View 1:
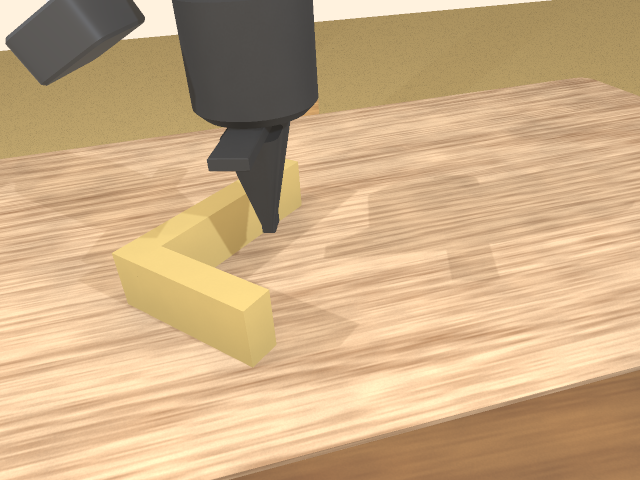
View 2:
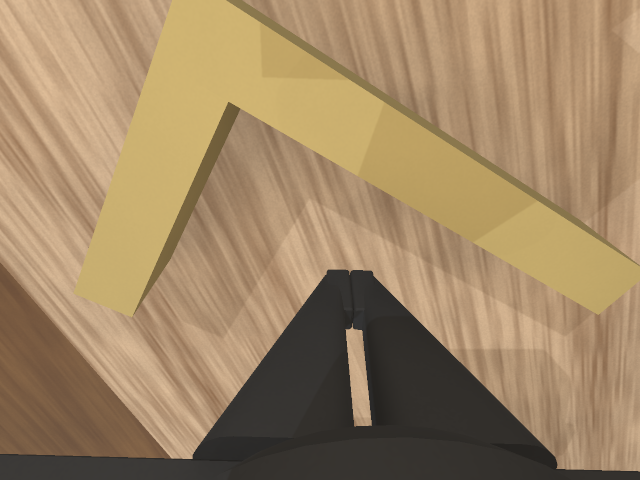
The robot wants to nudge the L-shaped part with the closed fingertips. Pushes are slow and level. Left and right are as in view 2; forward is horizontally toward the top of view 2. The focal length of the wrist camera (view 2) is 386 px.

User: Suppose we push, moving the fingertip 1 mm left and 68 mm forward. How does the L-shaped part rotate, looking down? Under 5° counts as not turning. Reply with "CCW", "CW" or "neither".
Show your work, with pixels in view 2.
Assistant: The push goes from (349, 279) to (355, 30).
In view 2, it goes mostly up.
The center of mass is at (328, 168). Projected to the push's height, it's at (328, 181).
The push's line passes right of the center of mass.
Pushing up, right of the center of mass, turns it counterclockwise.
Answer: CCW
